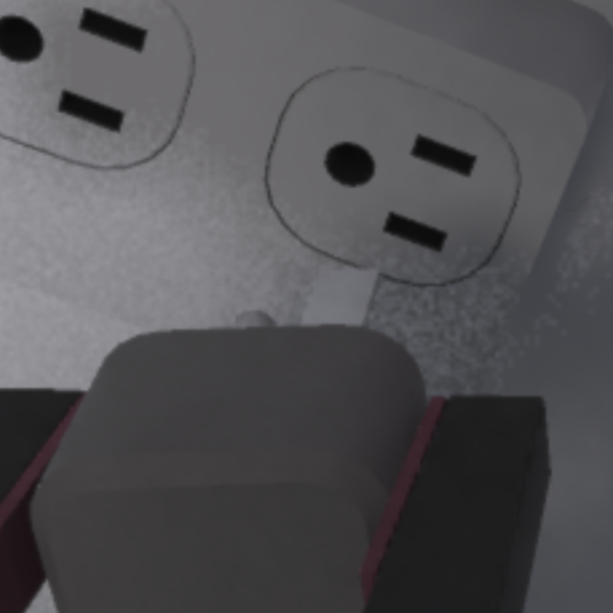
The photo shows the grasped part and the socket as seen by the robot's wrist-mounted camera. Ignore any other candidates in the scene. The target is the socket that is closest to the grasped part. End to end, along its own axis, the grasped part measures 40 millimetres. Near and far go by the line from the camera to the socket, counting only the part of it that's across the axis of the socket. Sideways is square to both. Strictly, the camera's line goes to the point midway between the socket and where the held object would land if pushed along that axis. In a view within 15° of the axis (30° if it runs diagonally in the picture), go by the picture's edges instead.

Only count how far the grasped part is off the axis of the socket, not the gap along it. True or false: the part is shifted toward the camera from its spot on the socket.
True
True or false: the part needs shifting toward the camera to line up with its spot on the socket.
False
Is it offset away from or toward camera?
Toward
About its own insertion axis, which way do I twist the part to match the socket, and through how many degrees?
Clockwise, through 23 degrees.
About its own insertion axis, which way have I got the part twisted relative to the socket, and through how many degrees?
Counterclockwise, through 23 degrees.
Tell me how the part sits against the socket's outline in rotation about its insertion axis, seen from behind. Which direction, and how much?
Counterclockwise, 23 degrees
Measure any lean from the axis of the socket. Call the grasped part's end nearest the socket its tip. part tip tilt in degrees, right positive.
-6
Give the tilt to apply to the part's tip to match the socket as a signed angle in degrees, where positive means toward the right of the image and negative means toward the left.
+6°
